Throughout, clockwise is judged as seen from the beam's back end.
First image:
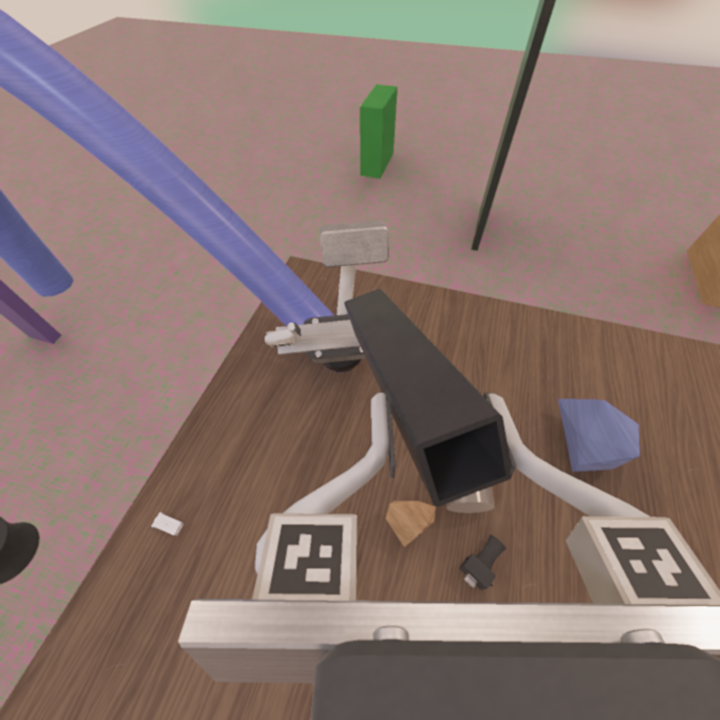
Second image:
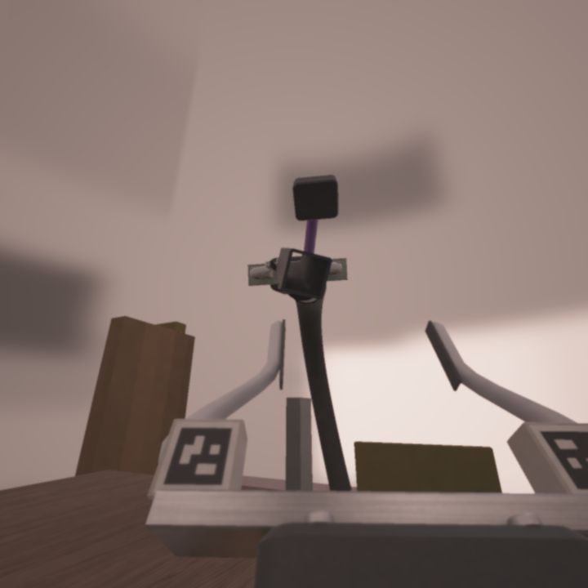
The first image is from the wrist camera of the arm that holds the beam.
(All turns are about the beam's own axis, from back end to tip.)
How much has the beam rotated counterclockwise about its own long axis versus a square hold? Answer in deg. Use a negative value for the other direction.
18.1
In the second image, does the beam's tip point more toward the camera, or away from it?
Toward
